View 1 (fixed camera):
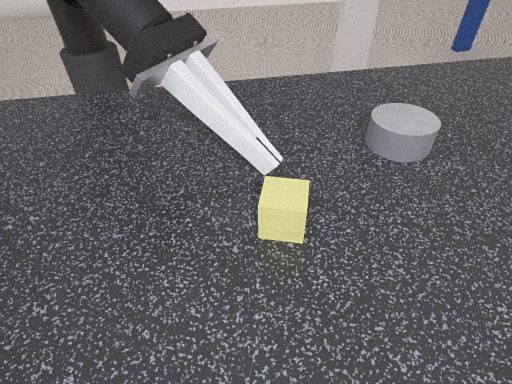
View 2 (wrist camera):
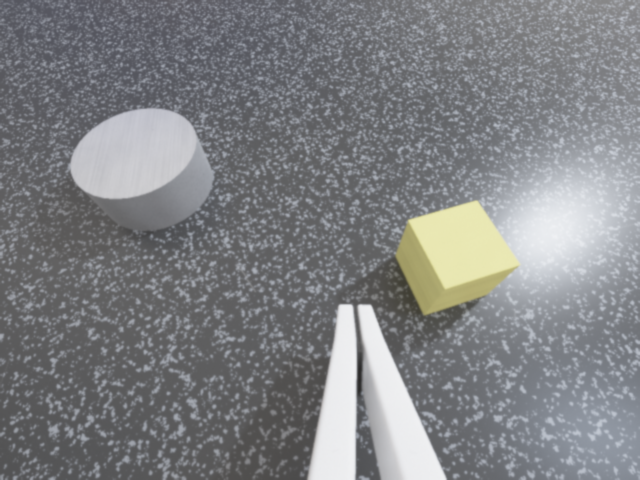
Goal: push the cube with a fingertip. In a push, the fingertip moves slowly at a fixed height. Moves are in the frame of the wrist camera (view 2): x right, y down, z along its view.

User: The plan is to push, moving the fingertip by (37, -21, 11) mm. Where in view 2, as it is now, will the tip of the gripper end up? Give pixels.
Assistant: (430, 273)

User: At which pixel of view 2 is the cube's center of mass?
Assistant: (449, 259)

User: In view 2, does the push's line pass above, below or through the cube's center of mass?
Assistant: Through it

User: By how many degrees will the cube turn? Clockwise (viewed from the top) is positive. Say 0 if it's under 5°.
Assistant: 0
